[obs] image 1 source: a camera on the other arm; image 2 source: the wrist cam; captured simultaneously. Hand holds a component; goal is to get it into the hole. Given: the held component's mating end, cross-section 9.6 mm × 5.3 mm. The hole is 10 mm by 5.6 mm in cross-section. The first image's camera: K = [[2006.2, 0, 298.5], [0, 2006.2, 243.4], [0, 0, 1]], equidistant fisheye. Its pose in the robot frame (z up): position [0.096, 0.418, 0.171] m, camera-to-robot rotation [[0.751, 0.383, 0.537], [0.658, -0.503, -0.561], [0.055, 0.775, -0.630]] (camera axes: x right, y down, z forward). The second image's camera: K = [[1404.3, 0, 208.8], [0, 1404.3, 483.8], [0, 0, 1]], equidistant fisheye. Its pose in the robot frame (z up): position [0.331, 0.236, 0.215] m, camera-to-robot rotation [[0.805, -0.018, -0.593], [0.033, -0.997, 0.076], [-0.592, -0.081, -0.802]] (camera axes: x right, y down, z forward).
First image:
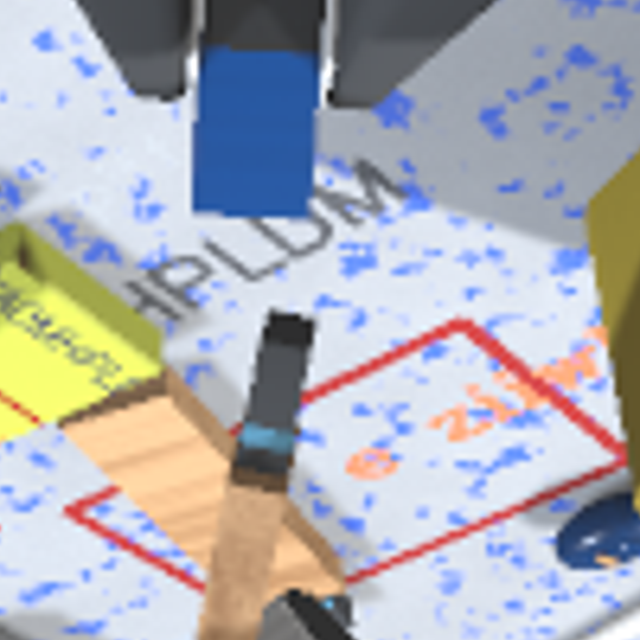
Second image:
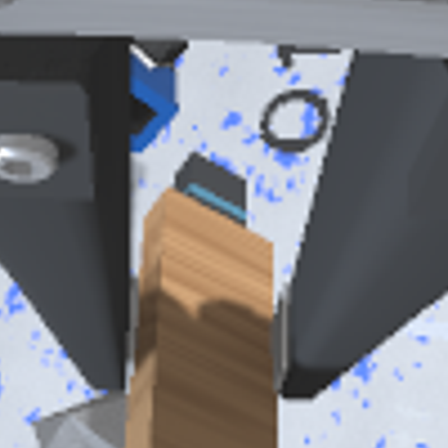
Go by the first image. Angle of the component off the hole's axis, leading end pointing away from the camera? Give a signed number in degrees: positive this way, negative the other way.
-1
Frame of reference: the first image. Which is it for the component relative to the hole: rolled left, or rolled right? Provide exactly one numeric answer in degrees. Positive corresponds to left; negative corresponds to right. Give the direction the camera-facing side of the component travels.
8
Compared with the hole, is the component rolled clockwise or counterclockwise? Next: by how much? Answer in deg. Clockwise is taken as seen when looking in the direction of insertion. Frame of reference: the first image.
8° counterclockwise
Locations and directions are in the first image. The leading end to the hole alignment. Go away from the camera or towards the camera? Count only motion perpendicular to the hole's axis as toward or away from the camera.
Towards
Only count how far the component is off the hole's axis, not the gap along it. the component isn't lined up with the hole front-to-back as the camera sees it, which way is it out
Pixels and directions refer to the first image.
back, away from the camera
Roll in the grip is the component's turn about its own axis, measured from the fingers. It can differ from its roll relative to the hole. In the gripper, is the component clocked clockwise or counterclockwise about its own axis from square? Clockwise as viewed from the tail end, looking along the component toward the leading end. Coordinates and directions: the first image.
Clockwise
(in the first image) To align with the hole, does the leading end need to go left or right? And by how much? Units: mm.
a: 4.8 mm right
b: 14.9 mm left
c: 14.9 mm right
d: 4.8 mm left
d
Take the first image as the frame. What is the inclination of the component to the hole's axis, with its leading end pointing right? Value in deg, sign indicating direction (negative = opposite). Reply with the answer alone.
7
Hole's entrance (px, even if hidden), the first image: (248, 192)
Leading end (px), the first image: (289, 328)
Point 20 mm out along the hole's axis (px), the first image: (236, 392)
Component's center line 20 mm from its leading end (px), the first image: (254, 503)
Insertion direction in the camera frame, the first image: [0.07, -0.95, -0.31]
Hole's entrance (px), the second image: (124, 107)
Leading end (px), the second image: (210, 176)
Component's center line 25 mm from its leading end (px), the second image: (207, 274)
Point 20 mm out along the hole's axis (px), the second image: (123, 163)
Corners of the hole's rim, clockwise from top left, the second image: (110, 78), (158, 112), (137, 137), (88, 103)
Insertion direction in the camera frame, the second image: [-0.05, -0.64, 0.77]
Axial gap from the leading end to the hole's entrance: 17.9 mm
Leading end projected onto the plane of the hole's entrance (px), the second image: (204, 126)
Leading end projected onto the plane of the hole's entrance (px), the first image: (301, 158)
